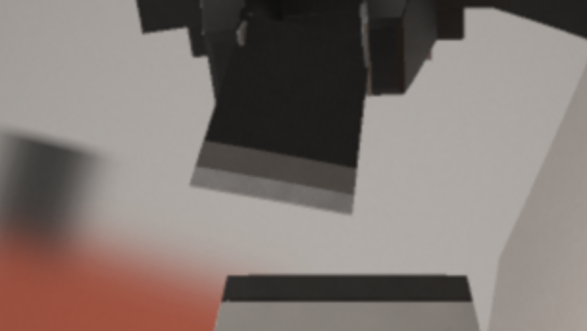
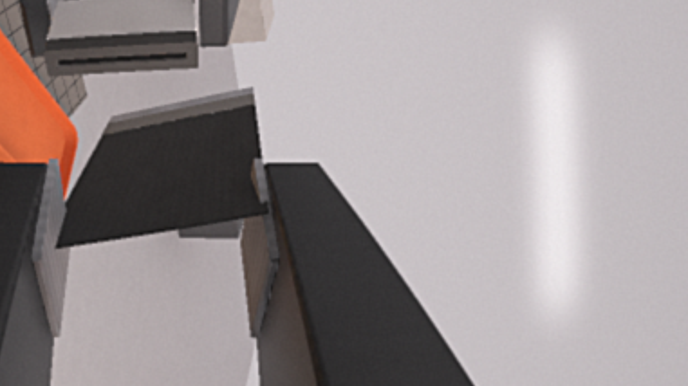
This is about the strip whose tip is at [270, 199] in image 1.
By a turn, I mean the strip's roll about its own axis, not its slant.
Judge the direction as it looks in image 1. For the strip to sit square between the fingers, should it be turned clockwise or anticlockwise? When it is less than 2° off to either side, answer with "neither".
Anticlockwise
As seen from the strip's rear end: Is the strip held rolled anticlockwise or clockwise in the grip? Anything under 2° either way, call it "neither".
Anticlockwise
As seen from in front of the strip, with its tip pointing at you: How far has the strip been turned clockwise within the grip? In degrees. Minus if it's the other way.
14.6
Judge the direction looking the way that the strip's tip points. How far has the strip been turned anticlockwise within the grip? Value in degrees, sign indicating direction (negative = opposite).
14.6
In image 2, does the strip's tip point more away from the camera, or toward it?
Away
